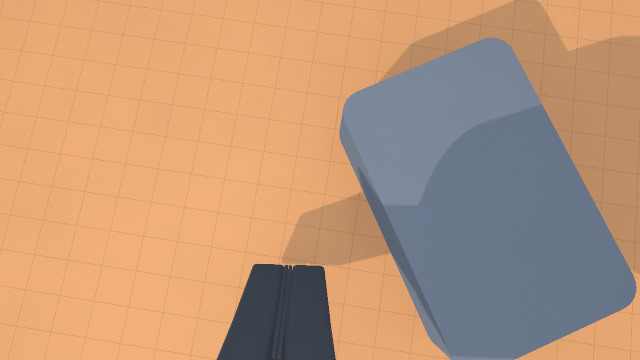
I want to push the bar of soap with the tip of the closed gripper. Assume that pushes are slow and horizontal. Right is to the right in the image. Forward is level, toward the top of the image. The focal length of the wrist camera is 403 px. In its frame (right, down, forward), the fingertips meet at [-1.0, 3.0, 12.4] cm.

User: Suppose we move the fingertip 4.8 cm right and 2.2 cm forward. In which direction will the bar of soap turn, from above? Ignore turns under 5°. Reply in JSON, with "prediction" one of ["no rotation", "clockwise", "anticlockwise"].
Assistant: {"prediction": "no rotation"}
